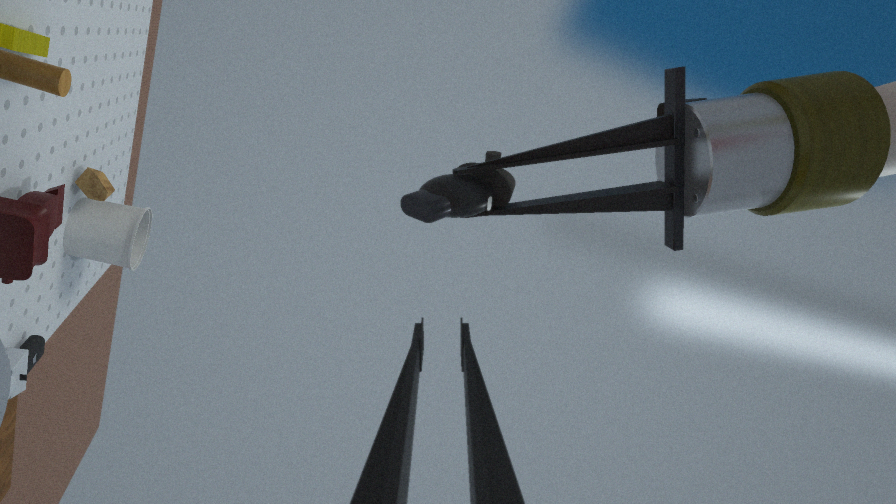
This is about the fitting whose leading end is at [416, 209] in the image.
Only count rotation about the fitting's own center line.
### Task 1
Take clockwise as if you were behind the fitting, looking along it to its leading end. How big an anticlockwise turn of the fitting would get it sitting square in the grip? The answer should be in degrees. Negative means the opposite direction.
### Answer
-14.2

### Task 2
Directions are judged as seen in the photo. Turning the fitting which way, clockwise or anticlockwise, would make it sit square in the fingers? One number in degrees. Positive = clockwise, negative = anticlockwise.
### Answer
-14.2

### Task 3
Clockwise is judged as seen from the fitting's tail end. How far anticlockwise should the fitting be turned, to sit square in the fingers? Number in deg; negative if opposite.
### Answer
-14.2

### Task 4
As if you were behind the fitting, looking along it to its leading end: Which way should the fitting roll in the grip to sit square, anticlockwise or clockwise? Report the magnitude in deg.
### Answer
14.2° clockwise
